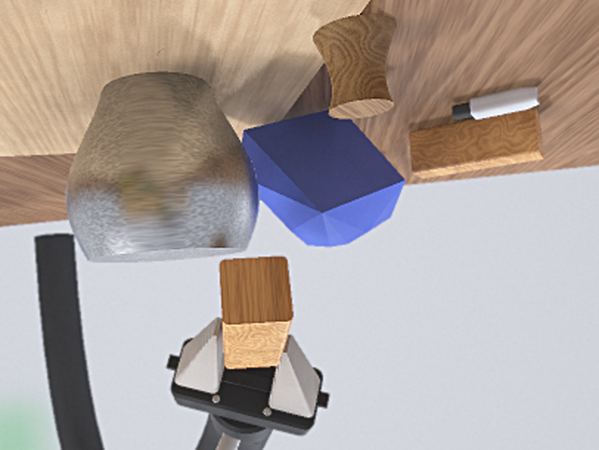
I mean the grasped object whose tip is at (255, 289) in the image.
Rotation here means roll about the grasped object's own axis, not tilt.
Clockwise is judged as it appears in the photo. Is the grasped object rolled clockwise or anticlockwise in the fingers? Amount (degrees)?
18° anticlockwise
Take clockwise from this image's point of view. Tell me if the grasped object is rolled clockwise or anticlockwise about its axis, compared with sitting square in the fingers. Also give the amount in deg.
18° anticlockwise
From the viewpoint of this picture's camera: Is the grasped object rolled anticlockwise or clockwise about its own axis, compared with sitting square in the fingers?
Anticlockwise
